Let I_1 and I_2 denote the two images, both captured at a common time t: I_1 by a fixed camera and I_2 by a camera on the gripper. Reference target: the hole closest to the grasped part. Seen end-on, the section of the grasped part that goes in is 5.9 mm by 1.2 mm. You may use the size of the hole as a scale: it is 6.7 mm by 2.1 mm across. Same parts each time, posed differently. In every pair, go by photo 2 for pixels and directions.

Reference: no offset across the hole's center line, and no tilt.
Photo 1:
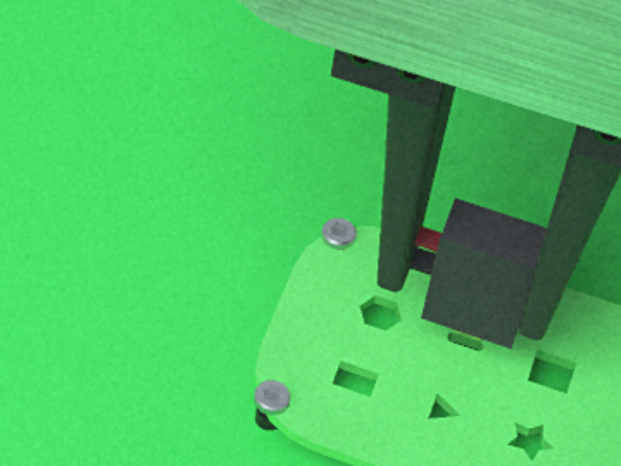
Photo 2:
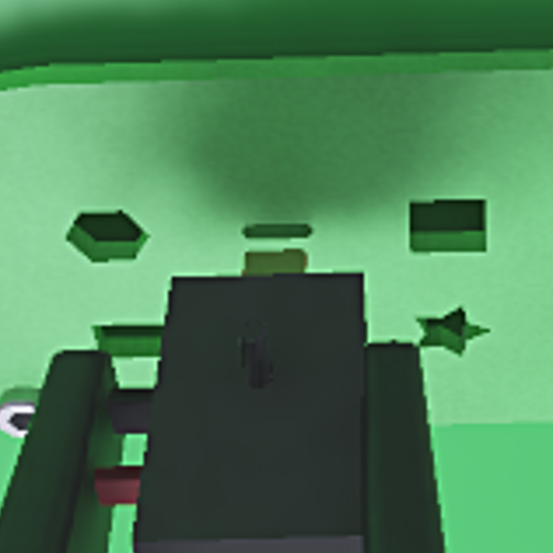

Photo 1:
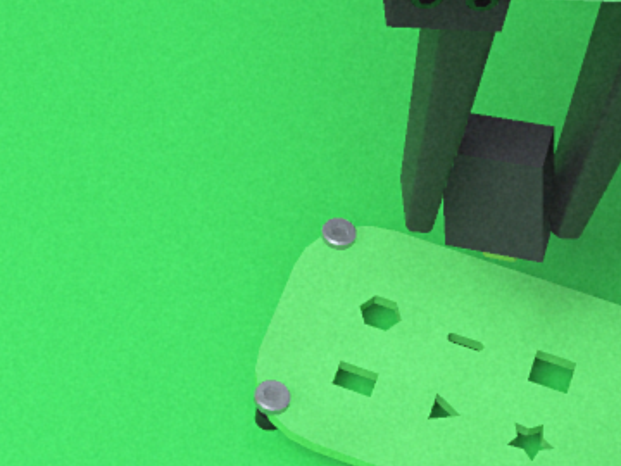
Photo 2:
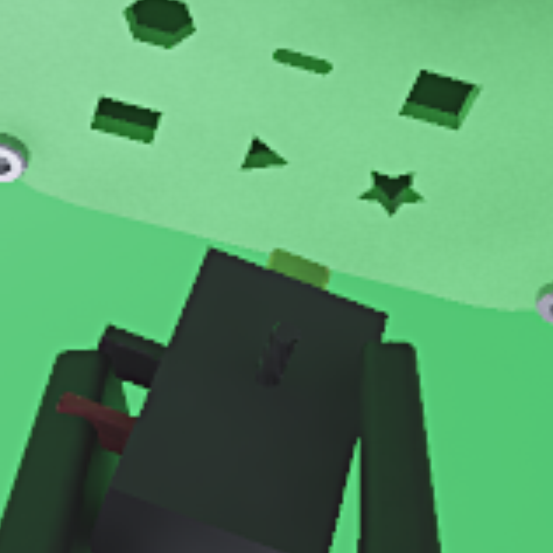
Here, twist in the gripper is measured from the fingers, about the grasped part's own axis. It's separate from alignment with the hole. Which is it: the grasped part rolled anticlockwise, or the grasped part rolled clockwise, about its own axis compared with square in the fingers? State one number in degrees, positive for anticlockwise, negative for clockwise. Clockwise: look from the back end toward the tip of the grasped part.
-20
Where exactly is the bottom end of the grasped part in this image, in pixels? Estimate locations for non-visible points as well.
(301, 261)
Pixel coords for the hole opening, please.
(302, 61)
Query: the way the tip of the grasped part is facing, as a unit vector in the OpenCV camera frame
[0.19, -0.53, 0.83]
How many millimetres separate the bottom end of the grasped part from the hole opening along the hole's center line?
26.9 mm
